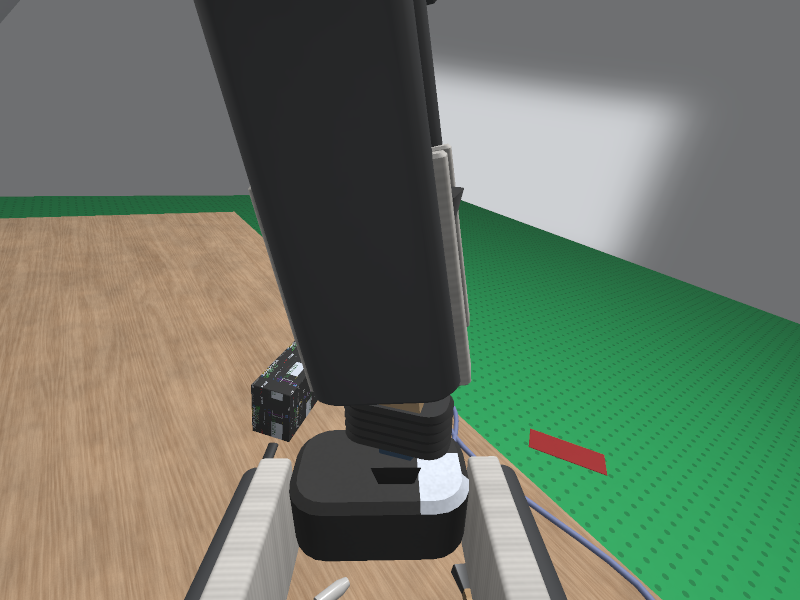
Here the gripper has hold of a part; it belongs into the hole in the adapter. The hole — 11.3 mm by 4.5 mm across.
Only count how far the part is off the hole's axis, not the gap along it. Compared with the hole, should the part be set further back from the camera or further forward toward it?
Further forward
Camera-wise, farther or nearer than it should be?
Farther
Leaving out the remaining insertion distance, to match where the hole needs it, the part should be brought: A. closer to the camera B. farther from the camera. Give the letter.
A
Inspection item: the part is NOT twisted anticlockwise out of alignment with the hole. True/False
True
